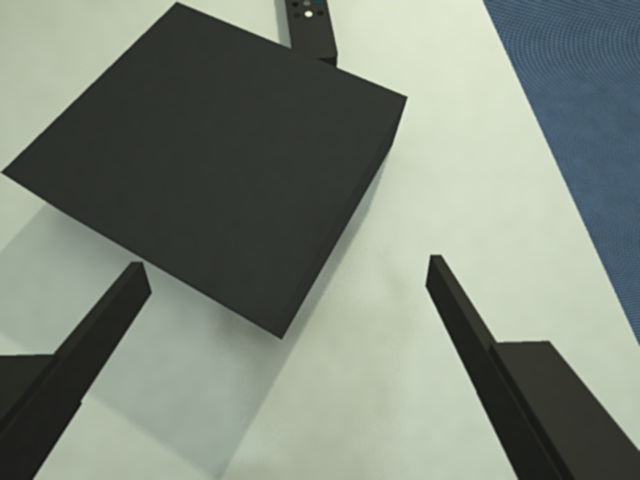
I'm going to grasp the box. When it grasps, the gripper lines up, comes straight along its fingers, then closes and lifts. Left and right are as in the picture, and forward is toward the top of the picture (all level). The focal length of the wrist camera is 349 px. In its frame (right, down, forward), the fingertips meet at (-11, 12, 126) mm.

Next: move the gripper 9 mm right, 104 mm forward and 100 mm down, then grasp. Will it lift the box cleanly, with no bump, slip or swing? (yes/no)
no

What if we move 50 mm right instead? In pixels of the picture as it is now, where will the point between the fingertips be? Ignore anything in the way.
(428, 272)

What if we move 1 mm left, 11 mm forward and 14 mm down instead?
(289, 257)
